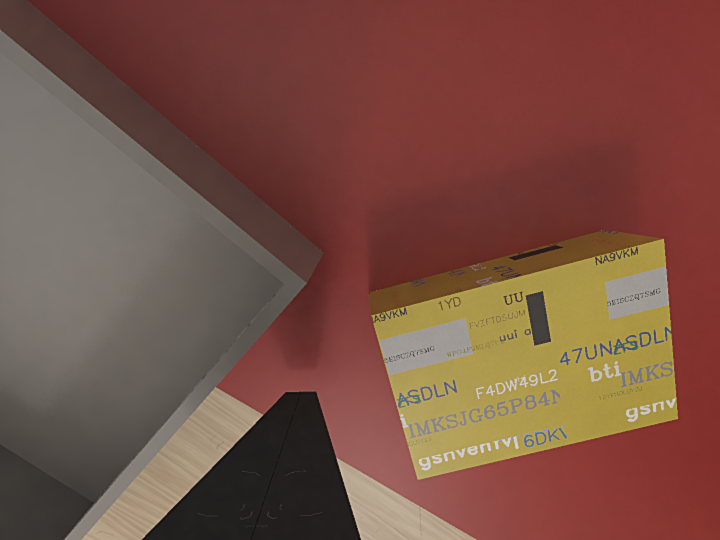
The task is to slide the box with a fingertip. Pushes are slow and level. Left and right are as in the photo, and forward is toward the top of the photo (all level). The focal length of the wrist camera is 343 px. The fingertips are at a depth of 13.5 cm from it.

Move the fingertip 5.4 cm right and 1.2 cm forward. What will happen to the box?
It slides along with almost no turn.

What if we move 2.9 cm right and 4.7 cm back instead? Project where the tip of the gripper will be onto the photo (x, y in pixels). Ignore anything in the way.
[374, 500]

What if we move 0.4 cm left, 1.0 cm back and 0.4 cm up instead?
[292, 430]
